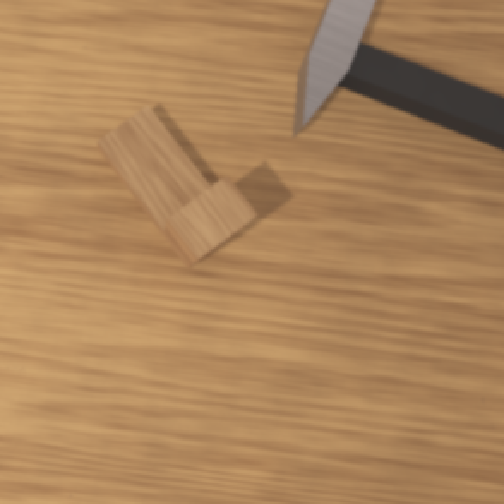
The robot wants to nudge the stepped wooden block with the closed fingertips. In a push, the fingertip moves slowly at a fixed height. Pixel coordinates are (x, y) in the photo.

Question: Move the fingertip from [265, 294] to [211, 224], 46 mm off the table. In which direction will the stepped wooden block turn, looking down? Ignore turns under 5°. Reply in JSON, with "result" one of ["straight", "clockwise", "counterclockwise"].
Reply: {"result": "straight"}
